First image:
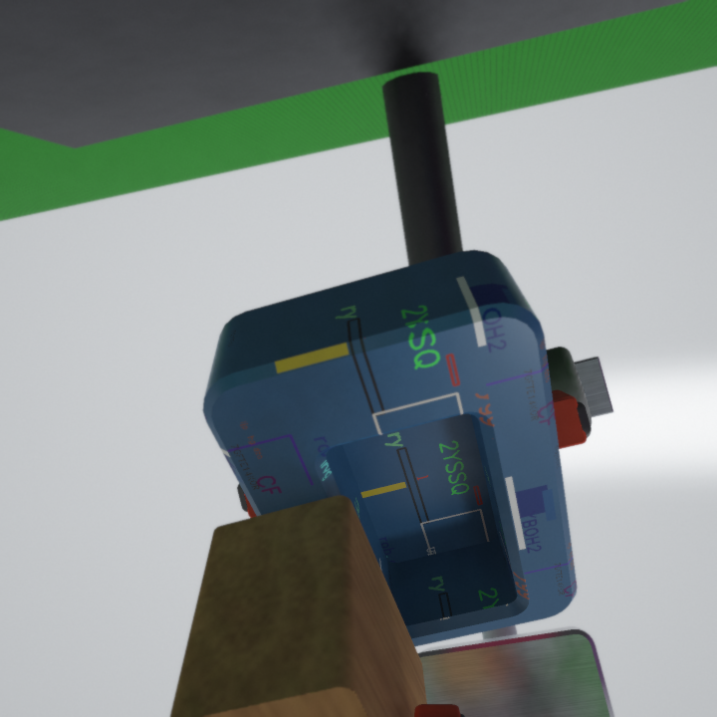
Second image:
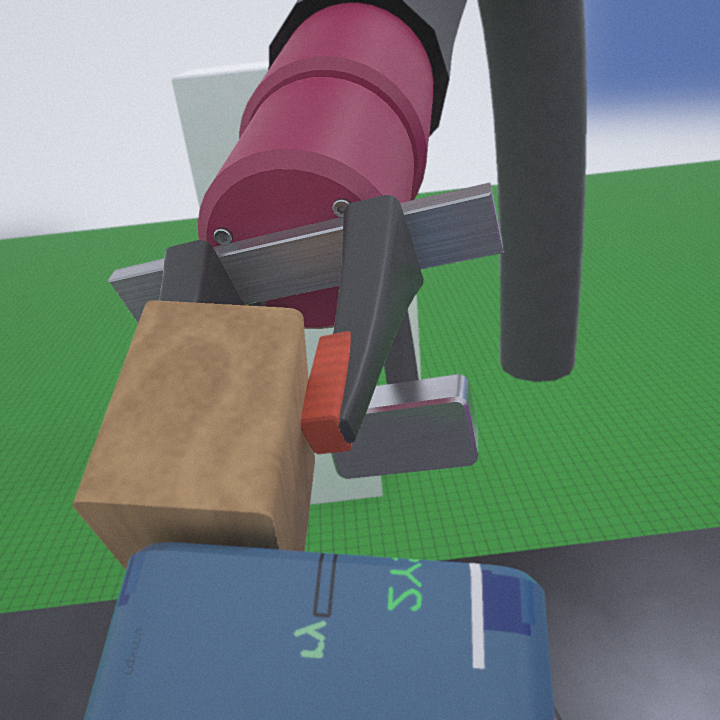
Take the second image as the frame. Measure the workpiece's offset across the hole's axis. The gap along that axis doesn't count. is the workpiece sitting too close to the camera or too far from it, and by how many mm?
too close to the camera, 5 mm
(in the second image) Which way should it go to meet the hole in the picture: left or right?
Right
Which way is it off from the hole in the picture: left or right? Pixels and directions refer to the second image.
Left
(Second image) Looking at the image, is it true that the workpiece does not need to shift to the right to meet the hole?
No
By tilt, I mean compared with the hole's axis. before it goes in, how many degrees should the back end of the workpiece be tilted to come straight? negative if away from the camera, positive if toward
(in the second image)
+3°
